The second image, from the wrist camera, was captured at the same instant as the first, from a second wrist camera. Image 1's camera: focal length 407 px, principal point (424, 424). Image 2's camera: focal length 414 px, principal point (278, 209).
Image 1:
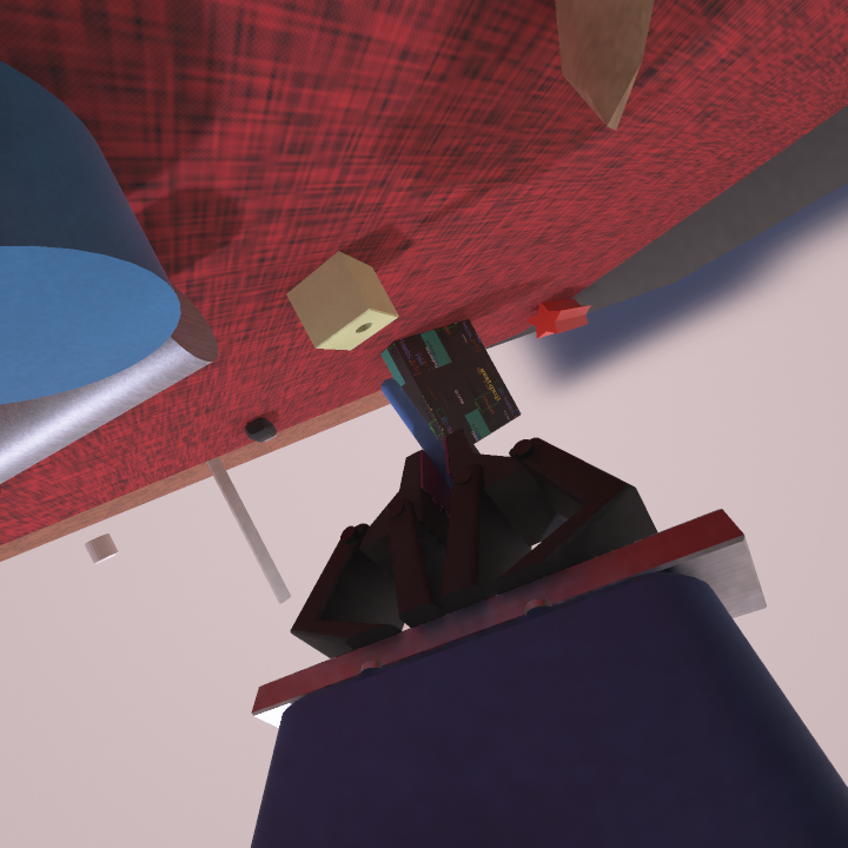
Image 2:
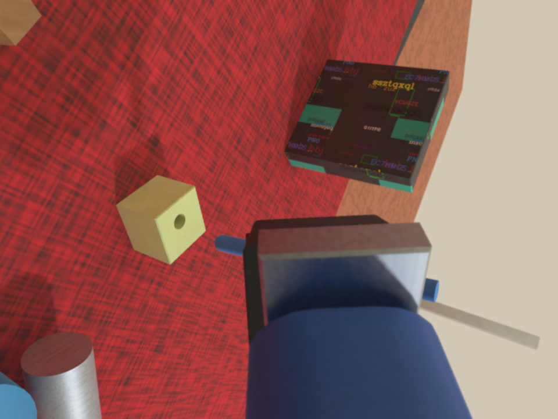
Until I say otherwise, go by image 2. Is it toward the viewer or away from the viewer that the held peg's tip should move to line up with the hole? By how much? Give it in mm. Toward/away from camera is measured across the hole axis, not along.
Away, 0.2 mm
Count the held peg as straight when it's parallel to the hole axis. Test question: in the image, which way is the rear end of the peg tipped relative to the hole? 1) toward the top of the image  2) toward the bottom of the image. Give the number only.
1
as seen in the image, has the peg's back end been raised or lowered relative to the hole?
it's been raised.
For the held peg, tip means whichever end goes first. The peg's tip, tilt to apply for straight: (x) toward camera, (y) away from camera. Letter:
x
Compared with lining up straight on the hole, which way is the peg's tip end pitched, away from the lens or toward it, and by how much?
Away from the lens, 5°
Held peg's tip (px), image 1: (385, 380)
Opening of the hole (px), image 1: (364, 327)
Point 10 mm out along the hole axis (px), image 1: (379, 356)
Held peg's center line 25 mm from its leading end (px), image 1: (432, 447)
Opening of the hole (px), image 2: (179, 221)
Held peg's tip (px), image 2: (216, 241)
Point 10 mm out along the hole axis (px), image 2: (201, 229)
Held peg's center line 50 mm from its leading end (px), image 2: (357, 273)
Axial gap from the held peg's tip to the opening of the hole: 17.7 mm
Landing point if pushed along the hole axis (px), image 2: (177, 227)
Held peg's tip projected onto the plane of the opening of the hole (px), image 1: (357, 329)
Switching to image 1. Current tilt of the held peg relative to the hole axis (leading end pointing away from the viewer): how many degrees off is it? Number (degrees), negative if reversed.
1
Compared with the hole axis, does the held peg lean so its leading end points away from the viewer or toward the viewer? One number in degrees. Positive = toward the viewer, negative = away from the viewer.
-1
